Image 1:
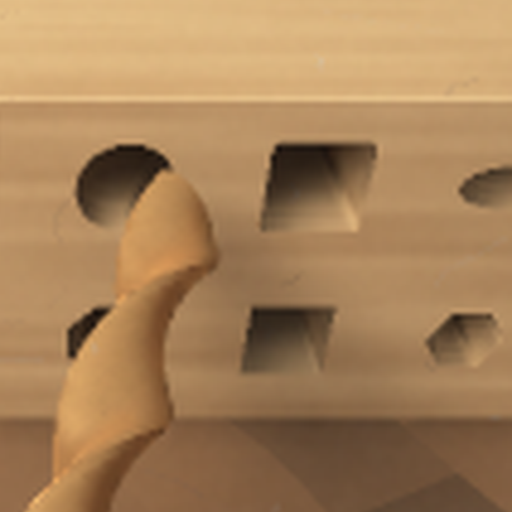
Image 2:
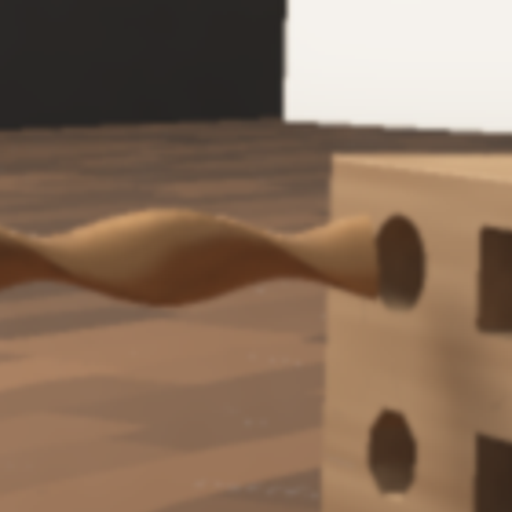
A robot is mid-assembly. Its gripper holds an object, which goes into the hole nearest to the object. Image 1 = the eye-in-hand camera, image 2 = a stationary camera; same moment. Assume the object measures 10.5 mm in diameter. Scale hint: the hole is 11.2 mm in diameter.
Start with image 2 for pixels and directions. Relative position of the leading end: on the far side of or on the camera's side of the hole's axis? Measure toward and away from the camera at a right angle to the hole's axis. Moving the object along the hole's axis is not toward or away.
camera's side

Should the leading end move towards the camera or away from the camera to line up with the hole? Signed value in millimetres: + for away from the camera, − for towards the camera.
+5

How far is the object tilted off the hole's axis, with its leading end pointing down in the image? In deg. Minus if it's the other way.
+1

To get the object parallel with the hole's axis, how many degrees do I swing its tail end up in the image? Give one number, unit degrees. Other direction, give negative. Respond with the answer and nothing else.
-1

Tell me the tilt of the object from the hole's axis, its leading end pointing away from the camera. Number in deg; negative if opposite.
-18

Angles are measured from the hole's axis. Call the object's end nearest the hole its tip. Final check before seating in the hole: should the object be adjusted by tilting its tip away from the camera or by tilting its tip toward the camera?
It should be adjusted by tilting its tip 18° away from the camera.

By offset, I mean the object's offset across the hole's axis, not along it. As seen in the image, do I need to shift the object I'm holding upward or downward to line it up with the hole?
downward

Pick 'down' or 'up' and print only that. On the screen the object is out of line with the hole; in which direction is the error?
up

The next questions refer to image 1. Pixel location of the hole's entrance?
(125, 188)

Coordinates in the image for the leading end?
(183, 210)

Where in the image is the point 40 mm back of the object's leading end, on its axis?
(102, 447)

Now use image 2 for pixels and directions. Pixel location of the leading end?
(371, 256)

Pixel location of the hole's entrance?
(398, 264)

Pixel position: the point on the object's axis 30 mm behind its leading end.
(94, 259)

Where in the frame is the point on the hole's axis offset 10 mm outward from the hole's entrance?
(320, 266)

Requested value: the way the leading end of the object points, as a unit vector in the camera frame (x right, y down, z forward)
[0.99, -0.01, 0.17]

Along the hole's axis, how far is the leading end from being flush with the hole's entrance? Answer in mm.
7 mm

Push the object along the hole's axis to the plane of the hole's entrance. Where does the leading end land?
(425, 255)

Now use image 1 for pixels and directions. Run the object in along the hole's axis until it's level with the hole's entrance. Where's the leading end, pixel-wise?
(175, 176)

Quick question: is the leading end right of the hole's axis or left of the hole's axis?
right

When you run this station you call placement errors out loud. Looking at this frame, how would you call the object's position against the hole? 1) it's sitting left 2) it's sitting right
2
